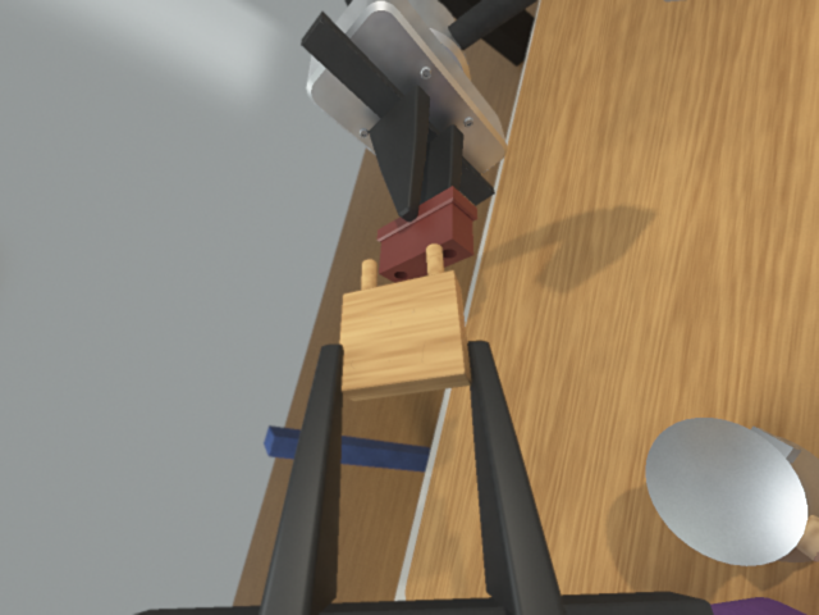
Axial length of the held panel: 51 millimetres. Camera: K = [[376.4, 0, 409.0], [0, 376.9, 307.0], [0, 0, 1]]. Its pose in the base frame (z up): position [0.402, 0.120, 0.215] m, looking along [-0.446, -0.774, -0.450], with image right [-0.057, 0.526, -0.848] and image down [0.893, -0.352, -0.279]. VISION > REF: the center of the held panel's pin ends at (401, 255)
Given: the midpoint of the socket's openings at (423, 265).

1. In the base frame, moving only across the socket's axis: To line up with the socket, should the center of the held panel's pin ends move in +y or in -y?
-y

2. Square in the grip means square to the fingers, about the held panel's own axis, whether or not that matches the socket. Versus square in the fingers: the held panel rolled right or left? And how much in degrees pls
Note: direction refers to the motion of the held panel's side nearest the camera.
19° left

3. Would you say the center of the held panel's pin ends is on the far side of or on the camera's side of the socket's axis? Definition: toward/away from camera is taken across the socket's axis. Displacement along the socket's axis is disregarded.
Camera's side

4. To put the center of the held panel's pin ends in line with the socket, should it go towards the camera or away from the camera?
Away

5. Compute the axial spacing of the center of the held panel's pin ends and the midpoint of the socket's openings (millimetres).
4

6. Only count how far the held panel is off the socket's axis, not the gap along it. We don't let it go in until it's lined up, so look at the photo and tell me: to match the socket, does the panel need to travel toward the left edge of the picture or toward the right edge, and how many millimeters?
Toward the right edge, 9 mm

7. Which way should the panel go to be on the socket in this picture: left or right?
right

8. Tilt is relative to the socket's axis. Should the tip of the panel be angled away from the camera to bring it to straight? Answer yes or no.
no

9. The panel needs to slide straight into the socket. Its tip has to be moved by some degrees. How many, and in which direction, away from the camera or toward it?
5 degrees, toward the camera.

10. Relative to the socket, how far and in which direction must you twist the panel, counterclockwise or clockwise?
Twist it 24° counterclockwise.

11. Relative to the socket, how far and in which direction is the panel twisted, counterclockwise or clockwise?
It's twisted 24° clockwise.

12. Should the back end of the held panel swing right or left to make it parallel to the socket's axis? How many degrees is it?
4° left

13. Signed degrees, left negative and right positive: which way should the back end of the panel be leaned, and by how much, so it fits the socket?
-4°

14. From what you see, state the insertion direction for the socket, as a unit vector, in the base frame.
[-1.00, 0.00, 0.02]

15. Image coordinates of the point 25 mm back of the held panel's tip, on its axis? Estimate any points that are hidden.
(402, 313)

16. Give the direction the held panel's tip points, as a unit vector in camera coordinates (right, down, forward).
[-0.03, -0.86, 0.51]

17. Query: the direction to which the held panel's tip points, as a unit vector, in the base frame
[-0.99, -0.11, 0.03]

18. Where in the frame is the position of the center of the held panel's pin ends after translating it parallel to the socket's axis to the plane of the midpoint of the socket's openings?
(401, 247)

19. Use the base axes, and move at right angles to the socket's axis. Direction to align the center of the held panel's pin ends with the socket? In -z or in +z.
-z
